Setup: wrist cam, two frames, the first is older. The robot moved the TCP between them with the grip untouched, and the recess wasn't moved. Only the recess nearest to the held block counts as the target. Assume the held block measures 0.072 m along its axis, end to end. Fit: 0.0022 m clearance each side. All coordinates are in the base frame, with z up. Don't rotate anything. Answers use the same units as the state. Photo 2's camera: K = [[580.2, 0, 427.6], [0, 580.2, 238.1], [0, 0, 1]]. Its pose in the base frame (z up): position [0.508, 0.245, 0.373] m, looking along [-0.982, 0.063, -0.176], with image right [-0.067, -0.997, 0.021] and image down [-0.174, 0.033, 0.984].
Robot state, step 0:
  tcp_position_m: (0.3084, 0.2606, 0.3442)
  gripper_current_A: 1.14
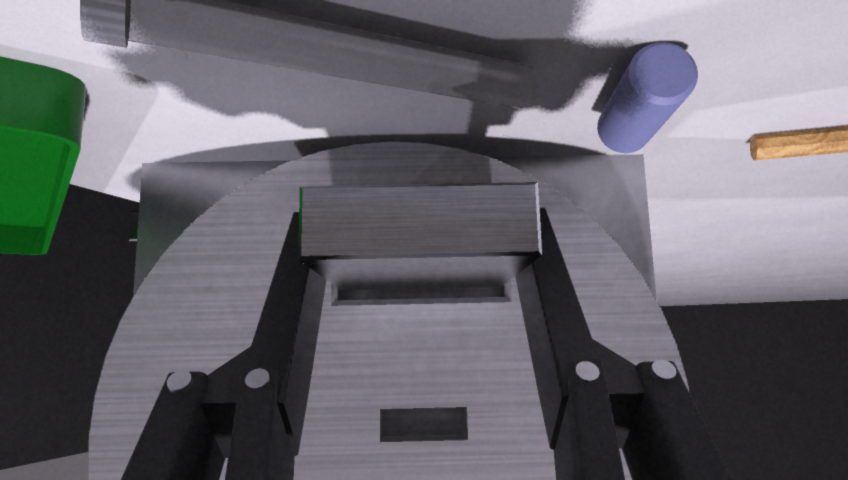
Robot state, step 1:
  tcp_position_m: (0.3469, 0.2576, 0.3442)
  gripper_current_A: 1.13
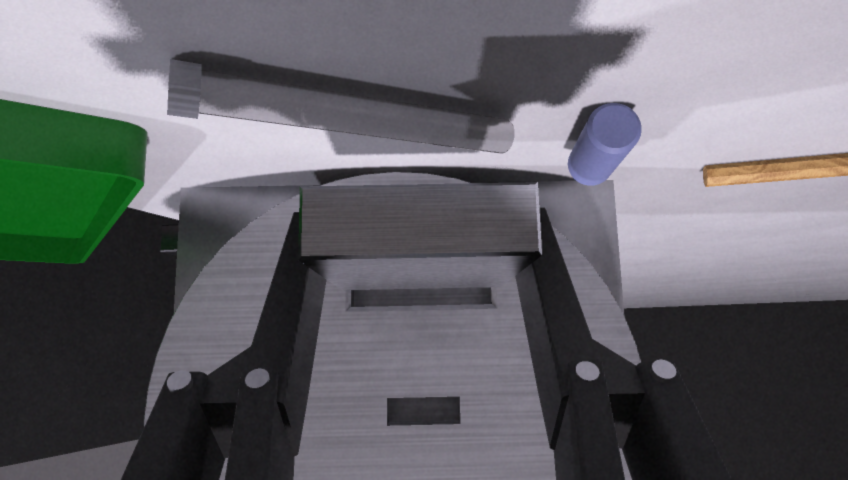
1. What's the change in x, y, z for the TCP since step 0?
(0.0385, -0.0030, 0.0000)
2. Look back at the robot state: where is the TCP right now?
(0.3469, 0.2576, 0.3442)
